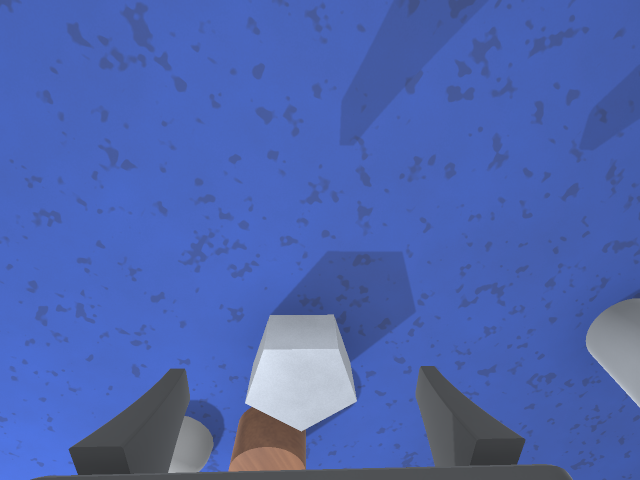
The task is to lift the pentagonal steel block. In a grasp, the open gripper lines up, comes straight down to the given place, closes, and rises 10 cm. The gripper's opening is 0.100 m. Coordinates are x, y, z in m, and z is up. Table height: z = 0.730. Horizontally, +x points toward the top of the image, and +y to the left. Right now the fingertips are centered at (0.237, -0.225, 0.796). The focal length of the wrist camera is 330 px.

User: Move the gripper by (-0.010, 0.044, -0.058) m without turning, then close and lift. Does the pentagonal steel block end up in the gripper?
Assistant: No.

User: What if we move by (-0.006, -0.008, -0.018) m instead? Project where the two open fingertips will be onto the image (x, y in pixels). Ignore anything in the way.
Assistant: (220, 363) and (421, 361)

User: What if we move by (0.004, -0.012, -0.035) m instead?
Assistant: (231, 325) and (419, 324)

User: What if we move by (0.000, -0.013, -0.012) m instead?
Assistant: (223, 362) and (435, 360)

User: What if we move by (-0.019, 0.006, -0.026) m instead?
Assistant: (198, 373) and (386, 371)

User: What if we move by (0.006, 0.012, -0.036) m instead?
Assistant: (185, 322) and (375, 321)

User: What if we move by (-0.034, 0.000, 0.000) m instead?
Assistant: (198, 439) and (409, 435)

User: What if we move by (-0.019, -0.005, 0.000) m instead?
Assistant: (204, 416) and (422, 412)

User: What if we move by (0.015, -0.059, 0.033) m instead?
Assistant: (329, 418) and (622, 413)
